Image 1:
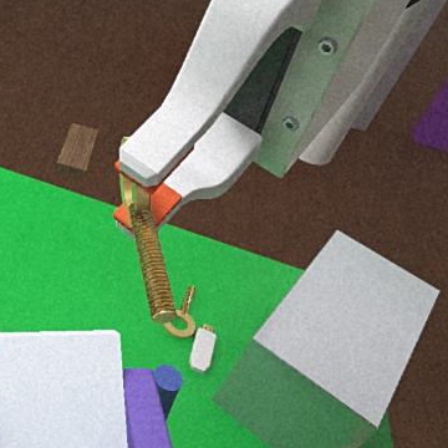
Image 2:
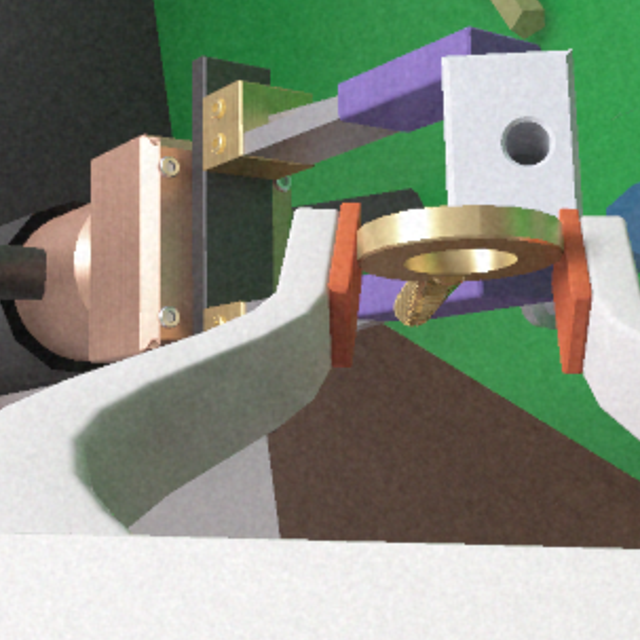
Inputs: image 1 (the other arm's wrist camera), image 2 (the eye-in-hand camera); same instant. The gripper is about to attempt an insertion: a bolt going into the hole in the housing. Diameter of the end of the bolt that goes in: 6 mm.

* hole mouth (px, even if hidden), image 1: [54, 342]
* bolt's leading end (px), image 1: [164, 318]
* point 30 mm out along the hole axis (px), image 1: [52, 232]
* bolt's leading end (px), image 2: [412, 307]
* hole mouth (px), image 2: [528, 142]
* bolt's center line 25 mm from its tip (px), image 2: [439, 273]
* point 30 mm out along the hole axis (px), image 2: [537, 84]
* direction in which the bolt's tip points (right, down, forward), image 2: [-0.16, 0.24, 0.96]
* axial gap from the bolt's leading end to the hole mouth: 0.7 mm
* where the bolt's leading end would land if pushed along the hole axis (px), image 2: [413, 308]
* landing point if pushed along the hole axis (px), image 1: [165, 321]
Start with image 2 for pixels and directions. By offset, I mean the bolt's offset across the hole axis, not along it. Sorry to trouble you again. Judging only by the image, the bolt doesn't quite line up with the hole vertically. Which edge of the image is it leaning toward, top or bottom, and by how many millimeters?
Bottom, 25.6 mm
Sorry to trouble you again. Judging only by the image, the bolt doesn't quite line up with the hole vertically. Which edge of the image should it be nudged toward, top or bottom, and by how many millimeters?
Top, 25.6 mm
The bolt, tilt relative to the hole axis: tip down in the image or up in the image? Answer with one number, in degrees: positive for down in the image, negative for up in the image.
5
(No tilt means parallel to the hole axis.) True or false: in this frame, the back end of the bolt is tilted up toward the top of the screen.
True
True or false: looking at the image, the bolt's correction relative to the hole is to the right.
True
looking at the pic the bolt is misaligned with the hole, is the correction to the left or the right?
to the right
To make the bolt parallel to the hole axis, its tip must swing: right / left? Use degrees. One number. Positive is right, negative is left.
12
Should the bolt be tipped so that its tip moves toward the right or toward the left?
Its tip should move toward the right.
